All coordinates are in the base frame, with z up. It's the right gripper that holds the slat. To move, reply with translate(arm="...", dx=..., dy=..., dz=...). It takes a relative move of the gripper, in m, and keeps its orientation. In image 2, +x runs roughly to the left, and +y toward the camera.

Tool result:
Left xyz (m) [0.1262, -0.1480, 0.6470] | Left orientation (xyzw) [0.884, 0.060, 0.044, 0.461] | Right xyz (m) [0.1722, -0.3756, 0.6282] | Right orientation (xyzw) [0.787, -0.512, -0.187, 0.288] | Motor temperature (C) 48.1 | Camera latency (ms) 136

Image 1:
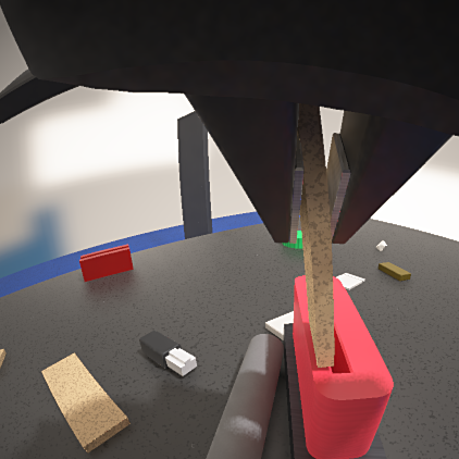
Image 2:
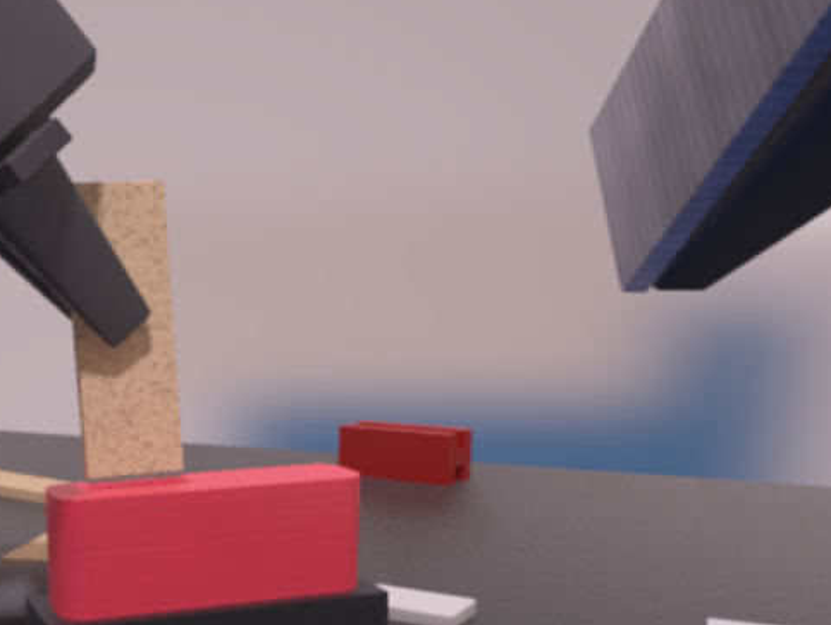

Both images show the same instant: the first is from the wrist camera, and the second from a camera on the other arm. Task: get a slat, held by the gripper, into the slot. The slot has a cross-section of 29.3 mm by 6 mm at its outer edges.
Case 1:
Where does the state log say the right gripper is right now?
[0.1722, -0.3756, 0.6282]
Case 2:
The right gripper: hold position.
translate(arm="right", dx=0.0000, dy=0.0000, dz=0.0000)
